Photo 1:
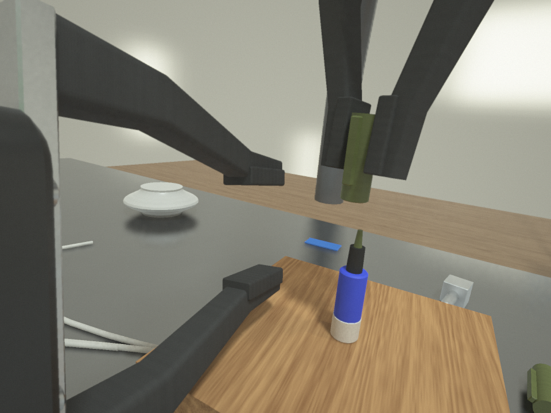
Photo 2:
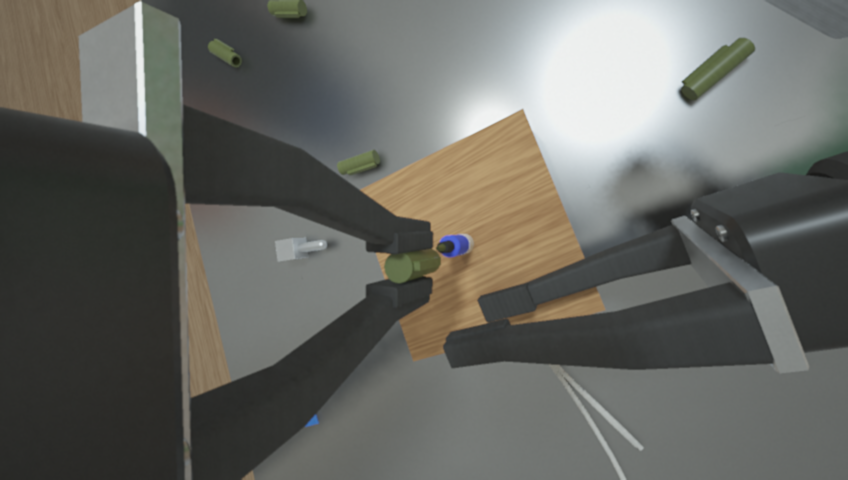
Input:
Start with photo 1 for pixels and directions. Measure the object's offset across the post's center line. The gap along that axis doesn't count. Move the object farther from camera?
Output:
No
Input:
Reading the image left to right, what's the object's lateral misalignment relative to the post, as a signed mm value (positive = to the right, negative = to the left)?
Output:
-4.1 mm
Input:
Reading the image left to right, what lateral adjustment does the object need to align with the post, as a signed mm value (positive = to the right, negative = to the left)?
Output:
+4.1 mm
